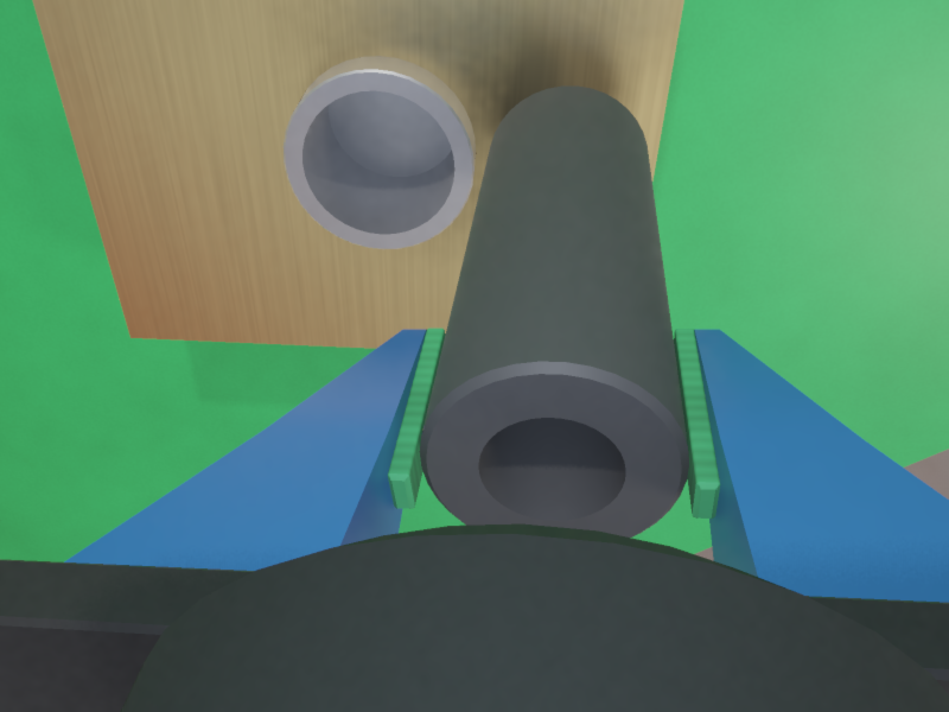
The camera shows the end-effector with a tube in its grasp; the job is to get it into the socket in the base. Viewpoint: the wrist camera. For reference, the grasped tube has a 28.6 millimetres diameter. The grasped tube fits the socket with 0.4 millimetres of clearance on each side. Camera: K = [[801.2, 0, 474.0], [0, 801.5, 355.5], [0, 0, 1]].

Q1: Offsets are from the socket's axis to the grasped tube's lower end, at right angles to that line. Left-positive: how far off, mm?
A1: -35 mm

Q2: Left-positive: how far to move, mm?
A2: 35 mm

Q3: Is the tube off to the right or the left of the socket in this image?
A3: The right

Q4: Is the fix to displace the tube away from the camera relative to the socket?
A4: Yes

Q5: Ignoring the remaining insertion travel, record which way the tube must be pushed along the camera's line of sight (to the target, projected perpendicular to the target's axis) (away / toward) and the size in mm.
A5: Away, 8 mm

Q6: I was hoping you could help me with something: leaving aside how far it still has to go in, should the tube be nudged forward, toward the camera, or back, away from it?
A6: back

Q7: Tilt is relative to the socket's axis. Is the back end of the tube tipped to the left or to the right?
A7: left
